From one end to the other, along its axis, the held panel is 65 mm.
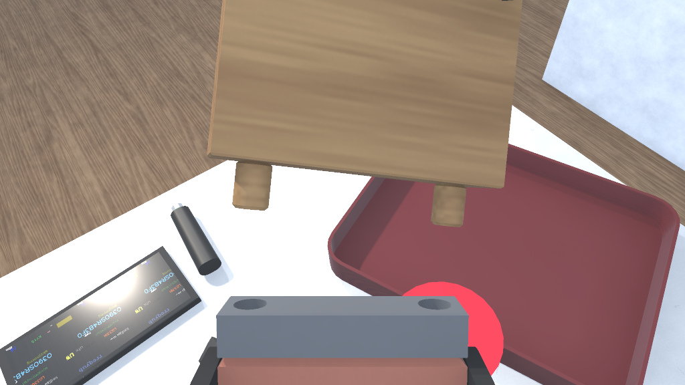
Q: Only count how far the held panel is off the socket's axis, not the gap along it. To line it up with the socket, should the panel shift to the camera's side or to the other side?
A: the other side

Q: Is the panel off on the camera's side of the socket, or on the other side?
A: the camera's side

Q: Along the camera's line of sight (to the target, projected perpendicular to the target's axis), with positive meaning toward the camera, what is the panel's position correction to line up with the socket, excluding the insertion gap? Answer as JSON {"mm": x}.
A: {"mm": -10.3}

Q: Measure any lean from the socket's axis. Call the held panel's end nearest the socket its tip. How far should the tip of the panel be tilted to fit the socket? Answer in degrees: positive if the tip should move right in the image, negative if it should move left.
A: +6°

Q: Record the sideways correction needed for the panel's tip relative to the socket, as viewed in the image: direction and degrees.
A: Right, 6°

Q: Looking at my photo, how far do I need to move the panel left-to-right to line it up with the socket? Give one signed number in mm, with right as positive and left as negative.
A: -2.5 mm

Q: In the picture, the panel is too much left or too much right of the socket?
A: Too much right

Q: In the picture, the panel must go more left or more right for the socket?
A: More left

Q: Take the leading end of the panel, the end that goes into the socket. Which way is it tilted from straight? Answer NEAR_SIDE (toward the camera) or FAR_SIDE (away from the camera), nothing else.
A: NEAR_SIDE

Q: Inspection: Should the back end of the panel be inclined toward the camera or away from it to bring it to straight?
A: The back end should be inclined 6° toward the camera.

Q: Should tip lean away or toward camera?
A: away
